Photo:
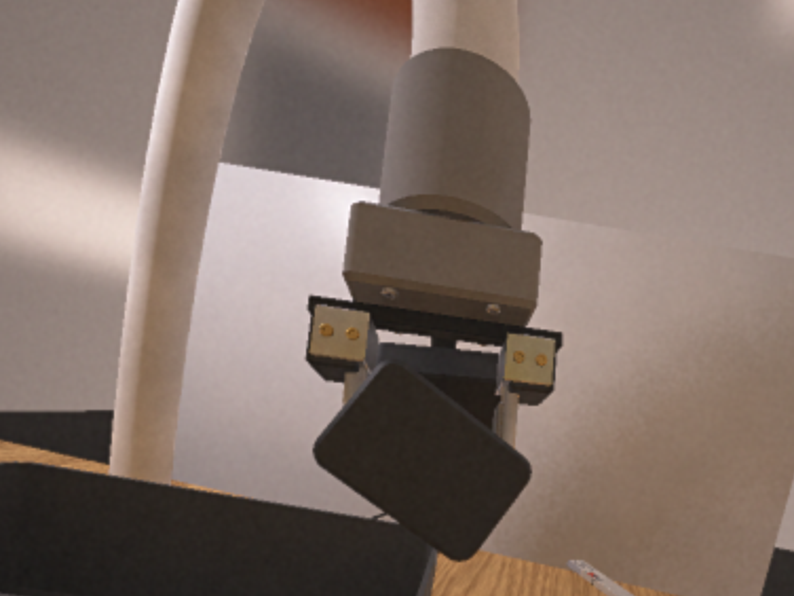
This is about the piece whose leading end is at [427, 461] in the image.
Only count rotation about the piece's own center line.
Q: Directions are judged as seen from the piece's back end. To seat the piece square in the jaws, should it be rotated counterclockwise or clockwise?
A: Clockwise
